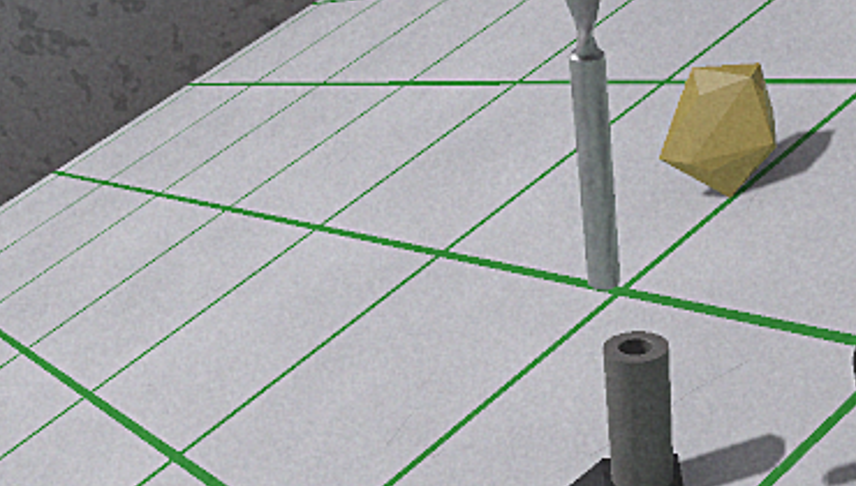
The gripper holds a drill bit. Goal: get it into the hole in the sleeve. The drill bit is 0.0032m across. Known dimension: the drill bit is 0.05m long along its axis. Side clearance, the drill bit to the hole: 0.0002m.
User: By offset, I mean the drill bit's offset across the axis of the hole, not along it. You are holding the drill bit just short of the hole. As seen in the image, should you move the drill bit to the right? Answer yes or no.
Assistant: Yes
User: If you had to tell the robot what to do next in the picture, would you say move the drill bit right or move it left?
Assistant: I'd say move it right.
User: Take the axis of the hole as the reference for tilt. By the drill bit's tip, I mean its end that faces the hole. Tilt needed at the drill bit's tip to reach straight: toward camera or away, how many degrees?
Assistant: Toward, 3°
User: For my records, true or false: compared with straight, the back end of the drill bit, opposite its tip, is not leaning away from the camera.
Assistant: True
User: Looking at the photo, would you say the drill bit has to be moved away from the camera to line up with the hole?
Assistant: Yes
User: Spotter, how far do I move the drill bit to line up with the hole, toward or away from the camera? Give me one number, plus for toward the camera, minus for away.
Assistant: -7 mm
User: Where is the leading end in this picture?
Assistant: (604, 284)
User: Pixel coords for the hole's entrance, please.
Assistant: (636, 346)
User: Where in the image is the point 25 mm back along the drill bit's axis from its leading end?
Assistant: (584, 23)
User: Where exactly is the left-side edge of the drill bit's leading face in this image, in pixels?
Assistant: (588, 284)
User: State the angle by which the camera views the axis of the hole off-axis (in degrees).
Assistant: 62 degrees
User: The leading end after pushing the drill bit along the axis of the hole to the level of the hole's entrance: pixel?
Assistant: (610, 380)
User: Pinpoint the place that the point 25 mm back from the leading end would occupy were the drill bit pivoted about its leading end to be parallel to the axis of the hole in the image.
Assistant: (587, 19)
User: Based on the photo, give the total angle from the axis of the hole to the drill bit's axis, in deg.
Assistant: 3 degrees
